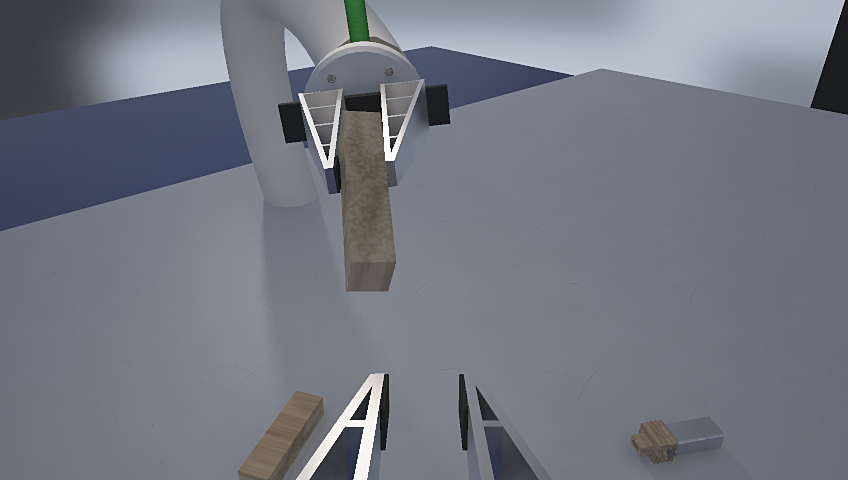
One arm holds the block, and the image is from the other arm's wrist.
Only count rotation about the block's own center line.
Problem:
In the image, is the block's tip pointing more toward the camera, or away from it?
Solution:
toward
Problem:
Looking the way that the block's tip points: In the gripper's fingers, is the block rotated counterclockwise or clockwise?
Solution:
counterclockwise
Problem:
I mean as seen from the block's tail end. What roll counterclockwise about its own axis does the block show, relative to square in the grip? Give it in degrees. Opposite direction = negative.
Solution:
14
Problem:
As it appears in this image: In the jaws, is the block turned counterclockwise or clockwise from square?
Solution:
clockwise
